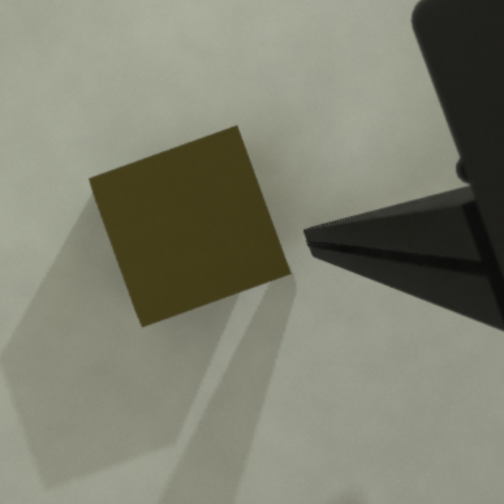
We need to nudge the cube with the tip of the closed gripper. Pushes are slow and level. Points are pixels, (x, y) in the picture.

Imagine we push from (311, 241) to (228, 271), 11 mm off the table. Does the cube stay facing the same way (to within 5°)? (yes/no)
no
